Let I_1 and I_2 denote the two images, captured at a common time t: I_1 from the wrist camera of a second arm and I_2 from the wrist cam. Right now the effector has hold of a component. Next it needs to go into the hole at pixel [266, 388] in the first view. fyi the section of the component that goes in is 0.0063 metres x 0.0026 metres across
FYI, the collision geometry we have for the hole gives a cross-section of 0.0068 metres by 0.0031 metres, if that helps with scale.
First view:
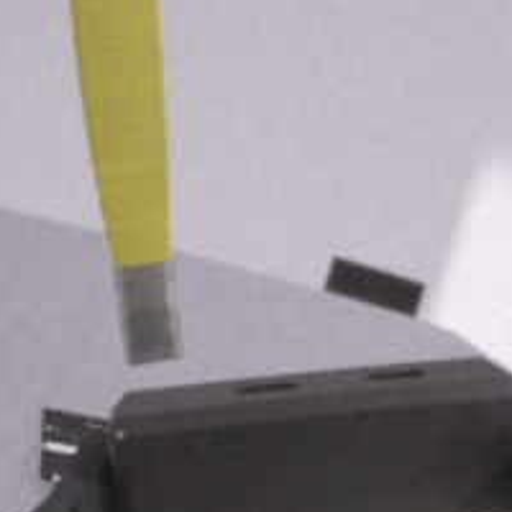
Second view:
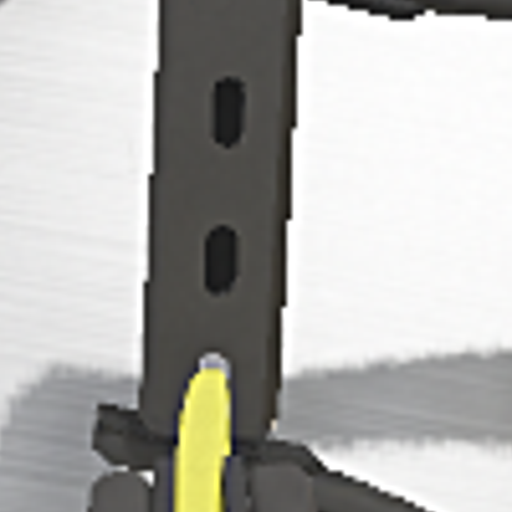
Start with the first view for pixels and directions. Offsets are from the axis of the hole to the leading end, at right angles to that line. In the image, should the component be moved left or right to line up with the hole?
Right
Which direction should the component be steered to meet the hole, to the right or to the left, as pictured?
It should be steered to the right.
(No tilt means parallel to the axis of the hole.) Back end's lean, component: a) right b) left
b
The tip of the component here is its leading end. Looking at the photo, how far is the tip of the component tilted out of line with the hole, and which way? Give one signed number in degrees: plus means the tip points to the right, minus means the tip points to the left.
1.6°
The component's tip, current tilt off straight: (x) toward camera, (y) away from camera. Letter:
x
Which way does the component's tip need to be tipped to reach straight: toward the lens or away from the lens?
Away from the lens, by 2.7°.
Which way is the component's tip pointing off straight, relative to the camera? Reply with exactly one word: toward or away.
toward
